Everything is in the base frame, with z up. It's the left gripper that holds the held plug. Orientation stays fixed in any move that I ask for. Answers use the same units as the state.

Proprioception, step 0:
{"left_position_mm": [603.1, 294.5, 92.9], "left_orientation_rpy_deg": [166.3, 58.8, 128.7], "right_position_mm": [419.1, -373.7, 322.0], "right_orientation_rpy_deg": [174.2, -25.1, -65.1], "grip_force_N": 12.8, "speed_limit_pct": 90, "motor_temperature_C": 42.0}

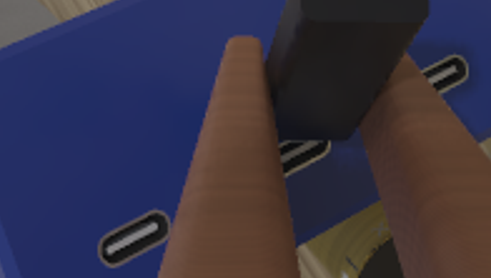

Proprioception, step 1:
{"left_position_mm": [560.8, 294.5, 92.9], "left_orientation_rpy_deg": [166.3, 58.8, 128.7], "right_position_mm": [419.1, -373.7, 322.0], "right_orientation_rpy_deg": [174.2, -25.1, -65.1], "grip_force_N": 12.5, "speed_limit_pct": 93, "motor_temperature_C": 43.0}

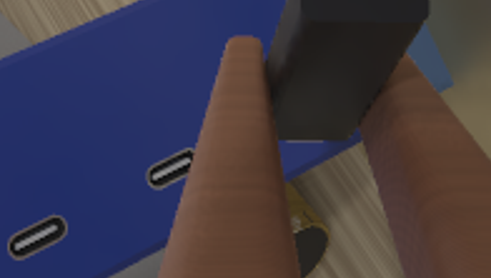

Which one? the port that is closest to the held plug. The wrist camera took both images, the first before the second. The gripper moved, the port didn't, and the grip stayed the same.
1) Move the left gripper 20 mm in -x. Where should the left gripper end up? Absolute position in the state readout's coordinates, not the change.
[540.8, 294.5, 92.9]
